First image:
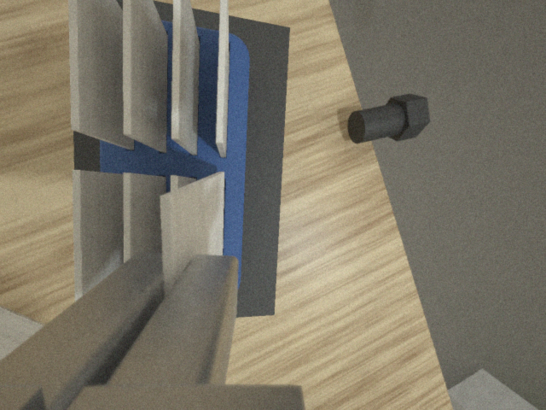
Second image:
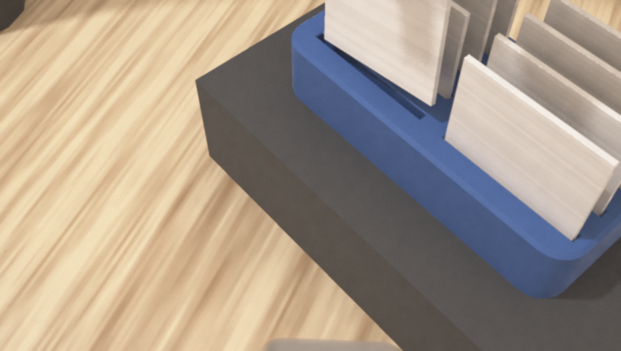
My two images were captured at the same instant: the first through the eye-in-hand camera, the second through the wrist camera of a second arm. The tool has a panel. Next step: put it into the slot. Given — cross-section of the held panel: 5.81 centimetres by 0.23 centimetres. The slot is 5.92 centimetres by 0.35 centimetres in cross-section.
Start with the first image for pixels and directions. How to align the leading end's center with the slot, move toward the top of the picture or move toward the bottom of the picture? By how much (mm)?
4.3 mm down

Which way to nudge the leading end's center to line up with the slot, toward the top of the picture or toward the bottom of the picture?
down

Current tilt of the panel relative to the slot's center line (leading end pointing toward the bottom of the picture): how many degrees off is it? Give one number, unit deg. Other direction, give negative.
-7

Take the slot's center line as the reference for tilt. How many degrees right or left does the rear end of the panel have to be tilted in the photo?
8° right.

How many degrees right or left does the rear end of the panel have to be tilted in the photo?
8° right.

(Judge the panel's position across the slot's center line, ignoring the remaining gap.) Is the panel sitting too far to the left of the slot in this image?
No
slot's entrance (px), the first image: (220, 232)
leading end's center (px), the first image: (221, 226)
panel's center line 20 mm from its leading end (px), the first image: (213, 240)
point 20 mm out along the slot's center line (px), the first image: (218, 241)
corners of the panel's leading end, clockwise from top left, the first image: (219, 171), (224, 172), (222, 276), (218, 276)
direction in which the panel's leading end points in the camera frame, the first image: [-0.06, -0.22, 0.97]
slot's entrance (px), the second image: (369, 73)
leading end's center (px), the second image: (376, 69)
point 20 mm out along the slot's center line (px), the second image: (372, 36)
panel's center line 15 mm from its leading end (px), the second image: (379, 36)
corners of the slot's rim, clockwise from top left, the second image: (316, 36), (322, 32), (426, 114), (420, 118)
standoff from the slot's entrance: 5.9 mm
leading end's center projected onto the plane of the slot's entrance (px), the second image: (375, 80)
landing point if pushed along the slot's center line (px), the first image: (221, 224)

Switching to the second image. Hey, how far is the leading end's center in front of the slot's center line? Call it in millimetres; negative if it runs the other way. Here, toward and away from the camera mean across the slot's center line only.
3.3

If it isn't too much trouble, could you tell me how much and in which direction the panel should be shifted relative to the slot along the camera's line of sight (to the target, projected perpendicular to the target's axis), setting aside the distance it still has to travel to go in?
3.3 mm away from the camera

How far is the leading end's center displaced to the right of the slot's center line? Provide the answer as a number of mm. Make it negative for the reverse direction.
2.8
